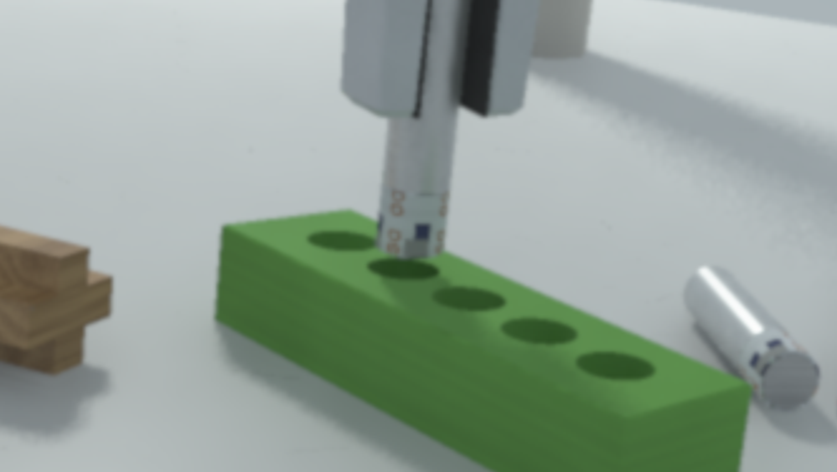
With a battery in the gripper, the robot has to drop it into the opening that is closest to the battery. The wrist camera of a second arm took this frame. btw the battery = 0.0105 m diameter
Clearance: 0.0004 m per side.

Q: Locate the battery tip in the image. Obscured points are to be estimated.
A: x=409, y=249
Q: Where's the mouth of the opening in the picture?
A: x=403, y=268
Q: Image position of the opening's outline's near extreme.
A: x=402, y=279
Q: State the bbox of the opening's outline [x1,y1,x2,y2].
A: [366, 257, 439, 280]
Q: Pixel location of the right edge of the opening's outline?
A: x=439, y=271
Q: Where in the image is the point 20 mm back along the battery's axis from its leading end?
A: x=422, y=124
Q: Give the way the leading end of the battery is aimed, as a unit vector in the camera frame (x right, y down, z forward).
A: [-0.14, 0.97, 0.21]
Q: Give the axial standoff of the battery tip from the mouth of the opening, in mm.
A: 3.4
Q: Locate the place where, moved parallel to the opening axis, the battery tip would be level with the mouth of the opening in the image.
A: x=407, y=270
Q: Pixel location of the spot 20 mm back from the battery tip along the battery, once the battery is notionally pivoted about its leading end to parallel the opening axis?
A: x=422, y=124
